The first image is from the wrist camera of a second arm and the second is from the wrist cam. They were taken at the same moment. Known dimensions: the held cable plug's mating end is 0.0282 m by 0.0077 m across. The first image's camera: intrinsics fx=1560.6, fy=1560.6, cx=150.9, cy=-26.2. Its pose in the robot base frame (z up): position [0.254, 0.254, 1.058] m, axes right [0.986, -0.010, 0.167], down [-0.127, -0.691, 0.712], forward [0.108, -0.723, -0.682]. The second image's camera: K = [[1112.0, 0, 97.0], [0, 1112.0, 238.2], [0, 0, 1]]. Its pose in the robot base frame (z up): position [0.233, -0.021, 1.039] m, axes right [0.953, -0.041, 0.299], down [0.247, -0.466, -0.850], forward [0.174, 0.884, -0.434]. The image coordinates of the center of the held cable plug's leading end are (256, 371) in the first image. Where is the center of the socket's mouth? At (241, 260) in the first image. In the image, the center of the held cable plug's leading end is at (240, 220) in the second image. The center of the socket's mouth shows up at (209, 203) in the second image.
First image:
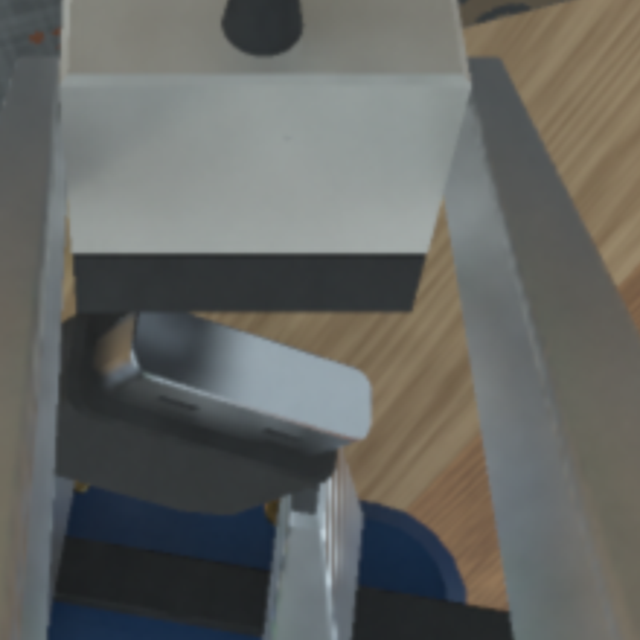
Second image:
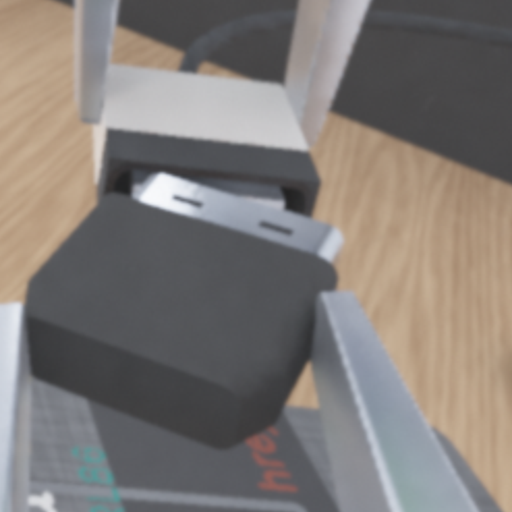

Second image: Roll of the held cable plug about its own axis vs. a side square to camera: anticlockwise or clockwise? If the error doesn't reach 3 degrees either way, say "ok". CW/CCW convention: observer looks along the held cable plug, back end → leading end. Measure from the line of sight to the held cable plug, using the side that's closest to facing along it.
Anticlockwise
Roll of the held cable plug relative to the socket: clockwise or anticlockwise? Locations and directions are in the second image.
Anticlockwise
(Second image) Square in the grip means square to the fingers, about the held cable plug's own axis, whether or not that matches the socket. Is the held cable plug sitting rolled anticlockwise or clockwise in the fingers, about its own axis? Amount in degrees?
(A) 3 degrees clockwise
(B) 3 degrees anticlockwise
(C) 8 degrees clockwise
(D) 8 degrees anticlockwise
A
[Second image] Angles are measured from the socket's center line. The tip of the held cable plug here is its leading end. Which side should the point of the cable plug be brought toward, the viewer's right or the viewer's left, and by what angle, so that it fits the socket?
The viewer's left, 29°
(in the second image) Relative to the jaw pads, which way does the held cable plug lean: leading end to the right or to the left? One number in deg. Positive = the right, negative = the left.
29
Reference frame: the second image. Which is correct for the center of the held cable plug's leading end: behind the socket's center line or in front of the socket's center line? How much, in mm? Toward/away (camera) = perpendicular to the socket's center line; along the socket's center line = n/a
In front, 3.8 mm
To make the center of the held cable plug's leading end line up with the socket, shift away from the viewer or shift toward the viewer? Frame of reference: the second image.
Away
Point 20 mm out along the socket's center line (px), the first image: (233, 356)
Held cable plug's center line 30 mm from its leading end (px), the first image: (122, 435)
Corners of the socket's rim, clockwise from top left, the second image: (117, 167), (310, 189), (297, 237), (108, 216)
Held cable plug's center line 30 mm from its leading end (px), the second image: (144, 356)
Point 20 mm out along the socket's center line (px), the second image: (225, 276)
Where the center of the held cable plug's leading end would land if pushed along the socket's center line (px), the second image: (228, 174)
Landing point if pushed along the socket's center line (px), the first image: (264, 307)
